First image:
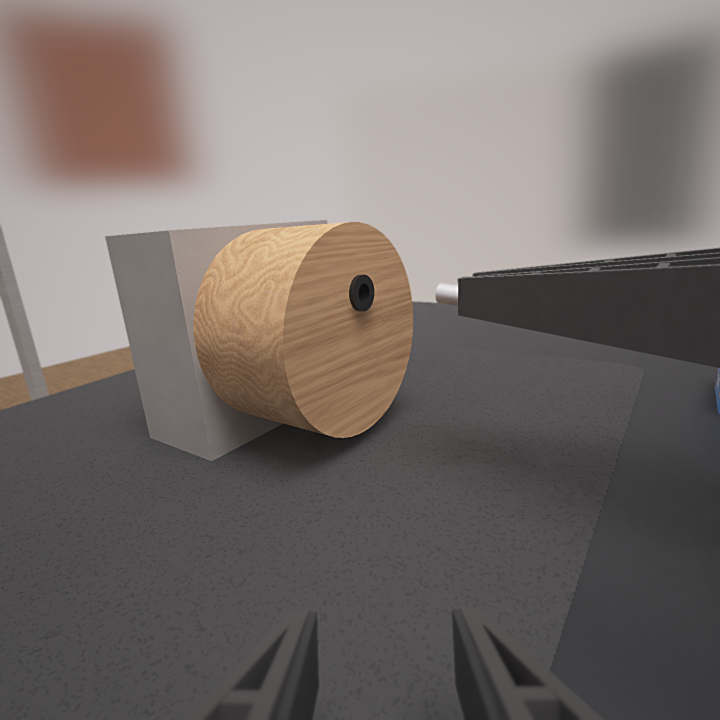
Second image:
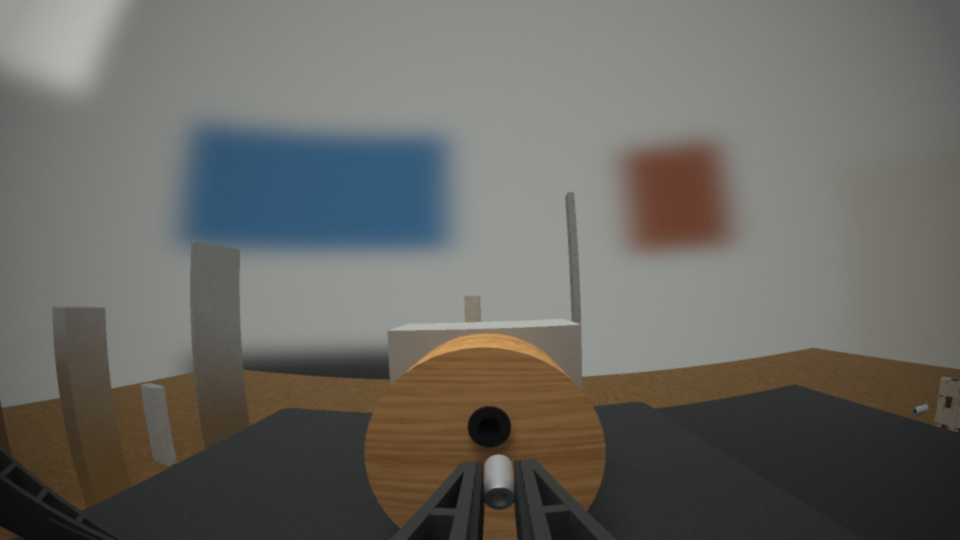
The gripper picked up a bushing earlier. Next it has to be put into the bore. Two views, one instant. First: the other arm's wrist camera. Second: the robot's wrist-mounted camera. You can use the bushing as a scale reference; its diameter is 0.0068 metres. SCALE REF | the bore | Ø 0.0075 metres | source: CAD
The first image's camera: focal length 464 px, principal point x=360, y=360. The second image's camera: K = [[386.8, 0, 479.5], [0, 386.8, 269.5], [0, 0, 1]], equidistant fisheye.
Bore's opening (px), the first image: x=364, y=293
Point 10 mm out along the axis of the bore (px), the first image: x=385, y=293
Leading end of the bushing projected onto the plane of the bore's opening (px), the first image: x=367, y=291
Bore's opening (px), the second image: x=489, y=427
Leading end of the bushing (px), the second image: x=498, y=466
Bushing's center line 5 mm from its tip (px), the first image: x=452, y=294
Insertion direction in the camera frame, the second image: [0.04, 0.07, 1.00]

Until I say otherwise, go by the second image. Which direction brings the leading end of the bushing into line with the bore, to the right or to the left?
Left

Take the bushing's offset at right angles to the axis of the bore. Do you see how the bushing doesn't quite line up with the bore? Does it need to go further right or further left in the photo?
It needs to go further left.
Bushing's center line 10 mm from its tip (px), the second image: x=499, y=487
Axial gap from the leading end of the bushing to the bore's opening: 31.3 mm
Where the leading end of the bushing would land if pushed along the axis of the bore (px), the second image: x=497, y=426
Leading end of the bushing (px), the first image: x=439, y=293

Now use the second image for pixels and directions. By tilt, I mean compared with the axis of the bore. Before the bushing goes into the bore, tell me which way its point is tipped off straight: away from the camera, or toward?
Toward

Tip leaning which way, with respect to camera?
Toward the camera.
